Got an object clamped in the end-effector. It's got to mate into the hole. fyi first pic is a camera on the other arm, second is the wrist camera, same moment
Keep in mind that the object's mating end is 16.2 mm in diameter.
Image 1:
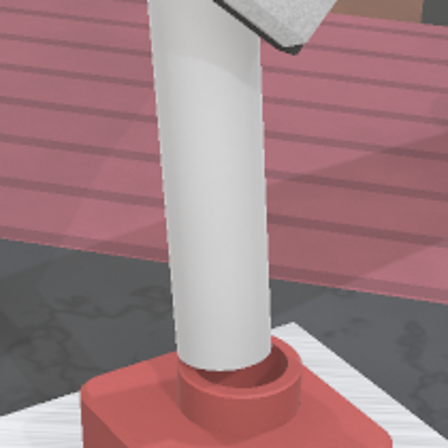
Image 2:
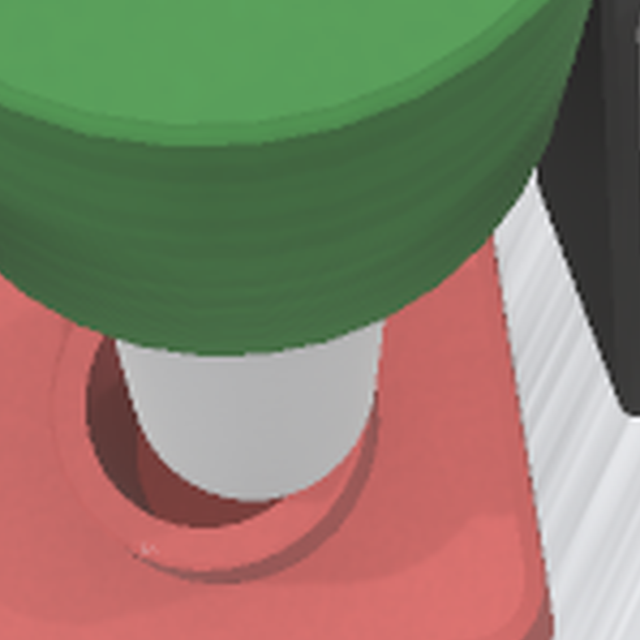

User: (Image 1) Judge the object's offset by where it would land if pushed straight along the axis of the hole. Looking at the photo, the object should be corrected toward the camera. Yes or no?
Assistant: Yes
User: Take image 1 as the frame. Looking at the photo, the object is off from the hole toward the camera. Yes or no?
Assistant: No
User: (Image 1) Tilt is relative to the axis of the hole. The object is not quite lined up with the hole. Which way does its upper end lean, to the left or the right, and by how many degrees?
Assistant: To the left, 4°
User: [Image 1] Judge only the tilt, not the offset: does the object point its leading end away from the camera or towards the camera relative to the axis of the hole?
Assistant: towards
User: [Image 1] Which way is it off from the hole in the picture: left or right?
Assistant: Left
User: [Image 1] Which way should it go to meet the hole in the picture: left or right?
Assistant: Right
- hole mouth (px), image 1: (240, 361)
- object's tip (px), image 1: (224, 348)
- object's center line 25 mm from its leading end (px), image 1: (216, 209)
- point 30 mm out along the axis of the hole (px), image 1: (245, 199)
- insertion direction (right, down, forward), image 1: [-0.06, 0.80, 0.60]
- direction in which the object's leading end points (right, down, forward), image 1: [0.02, 0.85, 0.53]
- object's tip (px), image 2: (252, 371)
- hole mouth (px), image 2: (206, 397)
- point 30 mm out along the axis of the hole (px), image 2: (128, 301)
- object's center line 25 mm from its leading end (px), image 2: (246, 278)
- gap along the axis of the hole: 1.1 mm
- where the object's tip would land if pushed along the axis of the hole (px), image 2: (255, 374)
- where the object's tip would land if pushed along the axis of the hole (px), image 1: (224, 353)
